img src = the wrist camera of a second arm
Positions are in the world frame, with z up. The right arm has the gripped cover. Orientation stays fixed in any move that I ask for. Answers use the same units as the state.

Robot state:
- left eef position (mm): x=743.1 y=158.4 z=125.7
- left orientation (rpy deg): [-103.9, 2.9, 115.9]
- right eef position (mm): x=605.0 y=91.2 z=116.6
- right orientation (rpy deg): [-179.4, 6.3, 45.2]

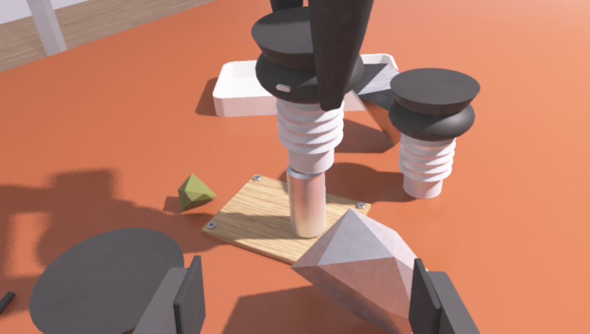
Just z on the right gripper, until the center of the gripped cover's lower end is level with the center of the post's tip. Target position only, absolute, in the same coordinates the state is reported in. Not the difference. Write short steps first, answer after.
Now at x=605.0 y=91.2 z=116.6
Move by x=0.0 y=0.0 z=-3.7
x: 605.0 + 0.0 = 605.0
y: 91.2 + 0.0 = 91.2
z: 116.6 - 3.7 = 112.9
Answer: x=605.0 y=91.2 z=112.9
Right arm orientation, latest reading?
[-179.4, 6.3, 45.2]
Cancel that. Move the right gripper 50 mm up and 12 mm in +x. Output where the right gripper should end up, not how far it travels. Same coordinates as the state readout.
x=617.0 y=91.2 z=166.6
